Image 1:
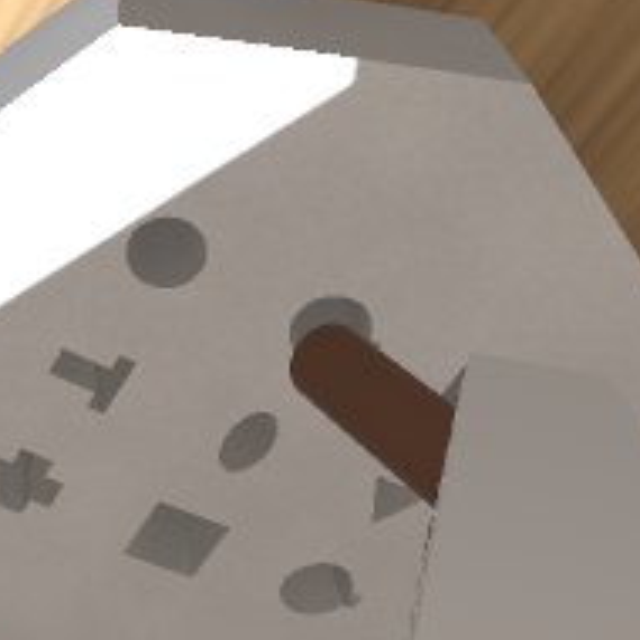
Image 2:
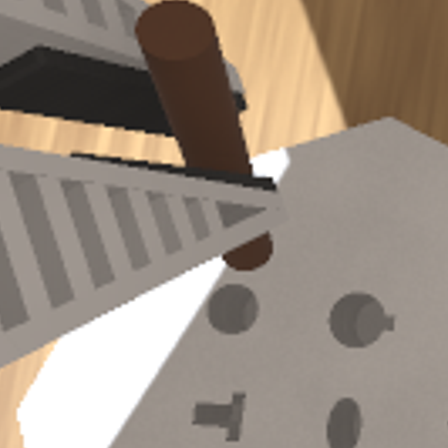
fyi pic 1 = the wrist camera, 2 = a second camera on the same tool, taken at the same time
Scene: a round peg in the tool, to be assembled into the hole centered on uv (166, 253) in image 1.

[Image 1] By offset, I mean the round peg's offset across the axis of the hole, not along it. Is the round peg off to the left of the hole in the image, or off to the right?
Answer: It's off to the right.

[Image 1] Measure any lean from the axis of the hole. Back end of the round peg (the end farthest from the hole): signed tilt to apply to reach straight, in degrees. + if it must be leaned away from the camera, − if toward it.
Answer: 7°

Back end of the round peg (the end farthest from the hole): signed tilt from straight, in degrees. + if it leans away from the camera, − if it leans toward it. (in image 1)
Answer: -7°

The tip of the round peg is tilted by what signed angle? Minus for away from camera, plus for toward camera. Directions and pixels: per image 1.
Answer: -7°

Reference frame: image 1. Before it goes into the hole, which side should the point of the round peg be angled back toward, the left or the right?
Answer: It should be angled back toward the right.
